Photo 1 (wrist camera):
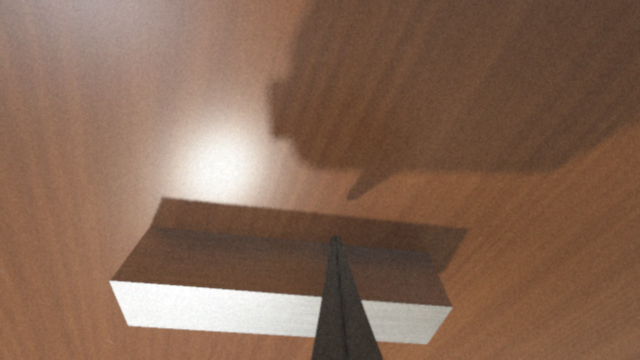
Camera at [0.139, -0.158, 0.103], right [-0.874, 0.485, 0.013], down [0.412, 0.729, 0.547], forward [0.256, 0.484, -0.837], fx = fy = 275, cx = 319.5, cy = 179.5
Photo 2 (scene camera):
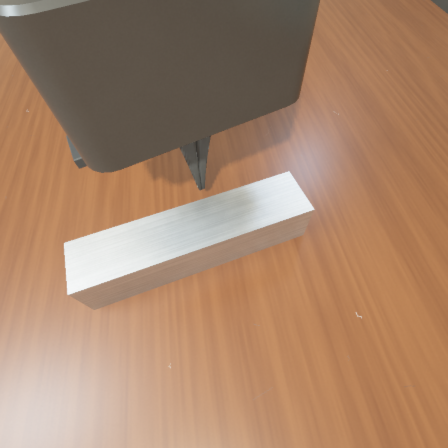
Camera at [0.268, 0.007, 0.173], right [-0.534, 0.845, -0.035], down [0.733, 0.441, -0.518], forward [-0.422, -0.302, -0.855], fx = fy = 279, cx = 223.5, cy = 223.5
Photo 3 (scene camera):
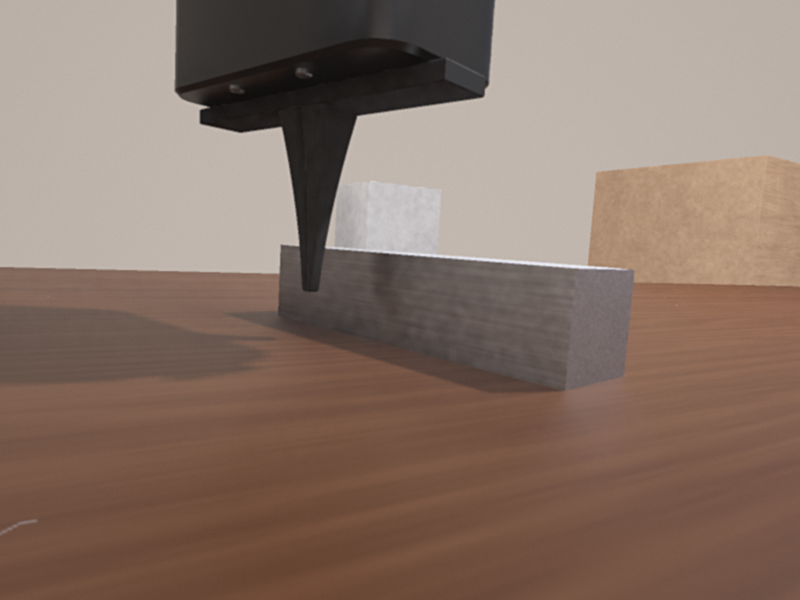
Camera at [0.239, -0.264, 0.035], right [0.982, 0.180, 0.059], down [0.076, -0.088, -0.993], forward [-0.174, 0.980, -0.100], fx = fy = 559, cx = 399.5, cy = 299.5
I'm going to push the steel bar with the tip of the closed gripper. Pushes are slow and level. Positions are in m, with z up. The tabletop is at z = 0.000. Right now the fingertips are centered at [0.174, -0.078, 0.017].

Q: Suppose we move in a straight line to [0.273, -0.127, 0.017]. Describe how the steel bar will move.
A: It slides along with almost no turn.

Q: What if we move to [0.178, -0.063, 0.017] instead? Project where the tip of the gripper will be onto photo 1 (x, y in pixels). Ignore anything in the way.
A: [342, 262]

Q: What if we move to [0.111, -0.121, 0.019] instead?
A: [458, 76]

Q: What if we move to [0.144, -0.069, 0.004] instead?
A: [400, 207]
